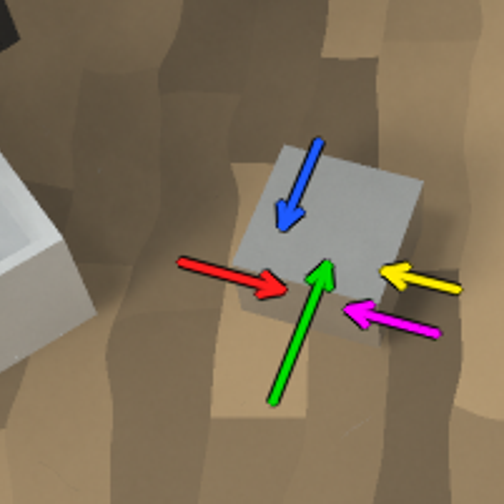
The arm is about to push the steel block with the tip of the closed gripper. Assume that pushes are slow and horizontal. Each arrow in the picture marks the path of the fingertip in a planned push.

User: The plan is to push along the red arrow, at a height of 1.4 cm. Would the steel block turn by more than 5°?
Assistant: Yes.

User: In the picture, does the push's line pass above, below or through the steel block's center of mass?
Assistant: Below it

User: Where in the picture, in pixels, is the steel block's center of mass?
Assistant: [331, 246]

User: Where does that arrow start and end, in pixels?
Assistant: From [181, 261] to [281, 289]
